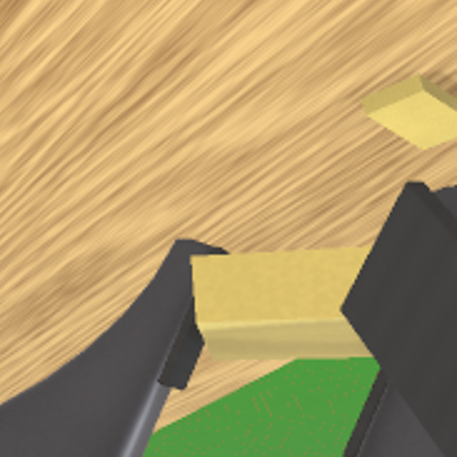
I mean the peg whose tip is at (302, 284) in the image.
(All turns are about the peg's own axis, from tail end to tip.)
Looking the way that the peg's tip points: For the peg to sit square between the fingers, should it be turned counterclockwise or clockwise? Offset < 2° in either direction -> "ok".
Counterclockwise
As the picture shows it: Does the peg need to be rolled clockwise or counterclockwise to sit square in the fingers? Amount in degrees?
25° clockwise
